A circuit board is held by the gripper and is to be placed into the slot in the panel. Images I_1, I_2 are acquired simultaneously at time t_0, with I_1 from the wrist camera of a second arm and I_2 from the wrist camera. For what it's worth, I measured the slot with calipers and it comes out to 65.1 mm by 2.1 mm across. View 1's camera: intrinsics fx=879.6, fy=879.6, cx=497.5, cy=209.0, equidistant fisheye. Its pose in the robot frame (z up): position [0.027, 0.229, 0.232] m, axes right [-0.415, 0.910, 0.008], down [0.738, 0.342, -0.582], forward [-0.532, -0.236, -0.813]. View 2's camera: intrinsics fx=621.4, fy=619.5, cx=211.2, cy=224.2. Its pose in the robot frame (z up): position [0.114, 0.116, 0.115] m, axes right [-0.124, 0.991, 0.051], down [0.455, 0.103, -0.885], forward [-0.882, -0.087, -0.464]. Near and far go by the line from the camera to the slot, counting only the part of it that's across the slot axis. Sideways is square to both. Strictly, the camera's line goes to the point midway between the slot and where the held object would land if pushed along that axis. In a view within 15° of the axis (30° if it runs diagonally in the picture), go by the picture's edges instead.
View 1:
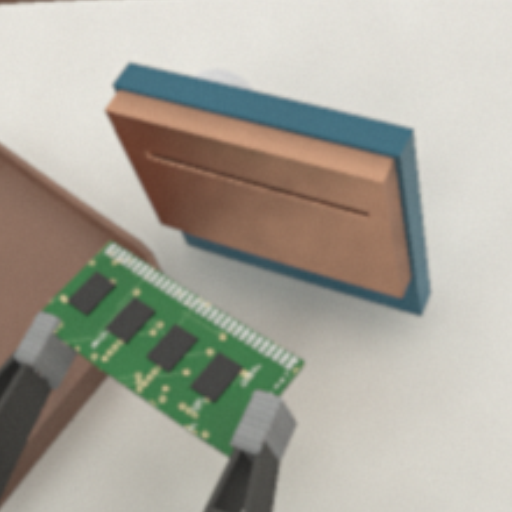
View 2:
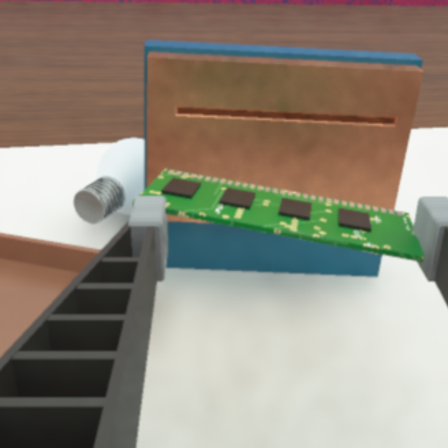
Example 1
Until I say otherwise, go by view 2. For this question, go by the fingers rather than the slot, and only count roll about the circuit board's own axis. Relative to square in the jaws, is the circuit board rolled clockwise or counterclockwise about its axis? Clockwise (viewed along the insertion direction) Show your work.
Across its leading end, its midline runs from [169, 172] to [403, 214]
Square in the fingers, that would run from [169, 186] to [406, 199]
So it's rolled about 8° clockwise
Final answer: clockwise

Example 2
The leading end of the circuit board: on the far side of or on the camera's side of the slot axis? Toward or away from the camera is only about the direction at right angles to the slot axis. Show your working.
View 2: leading end at [283, 192], slot at [286, 116]
View 1: leading end at [201, 299], slot at [250, 183]
Let g be the gap along the axis, d the offset away from view 2's camera, and s the offset to the right in view 2
s ≈ -6.6 mm
In view 2 it looks 18.6 mm out along the axis: 0.32 g + 0.94 d + 0.05 s = 18.6
In view 1 it looks 31.3 mm out along the axis: 0.88 g + 0.3 d - 0.37 s = 31.3
Solving: g = 29.3 mm, d = 10.2 mm
Final answer: far side

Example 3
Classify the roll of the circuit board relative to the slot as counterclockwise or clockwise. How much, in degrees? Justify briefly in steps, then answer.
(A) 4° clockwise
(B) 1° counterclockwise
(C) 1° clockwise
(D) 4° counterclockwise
Across its leading end, its midline runs from [169, 172] to [403, 214]
Matched to the slot, that would run from [169, 179] to [405, 206]
So it's rolled about 4° clockwise
Final answer: A

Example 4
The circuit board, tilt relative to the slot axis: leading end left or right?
right

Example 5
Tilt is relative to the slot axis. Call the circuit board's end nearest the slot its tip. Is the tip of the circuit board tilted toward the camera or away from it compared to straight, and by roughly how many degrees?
Away from the camera, 11°

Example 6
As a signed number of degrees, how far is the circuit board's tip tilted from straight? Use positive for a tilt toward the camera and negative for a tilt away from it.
-11°

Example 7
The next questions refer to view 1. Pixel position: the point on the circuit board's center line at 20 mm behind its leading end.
[150, 356]

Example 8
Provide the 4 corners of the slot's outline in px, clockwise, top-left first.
[148, 152], [365, 212], [366, 217], [150, 157]

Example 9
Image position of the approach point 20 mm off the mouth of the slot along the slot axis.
[215, 246]

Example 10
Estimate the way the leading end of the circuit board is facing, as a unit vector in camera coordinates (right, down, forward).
[0.47, -0.63, 0.62]

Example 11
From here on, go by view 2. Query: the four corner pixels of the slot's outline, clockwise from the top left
[179, 107], [393, 118], [392, 125], [178, 114]

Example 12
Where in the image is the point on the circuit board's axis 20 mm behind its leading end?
[277, 216]

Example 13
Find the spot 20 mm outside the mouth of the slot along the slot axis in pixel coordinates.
[294, 139]

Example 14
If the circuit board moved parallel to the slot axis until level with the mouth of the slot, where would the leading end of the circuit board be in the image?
[273, 152]

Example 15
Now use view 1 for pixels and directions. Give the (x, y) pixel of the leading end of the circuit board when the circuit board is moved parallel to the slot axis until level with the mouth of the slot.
[252, 208]

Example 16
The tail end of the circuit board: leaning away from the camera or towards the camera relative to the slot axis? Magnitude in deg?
1° towards
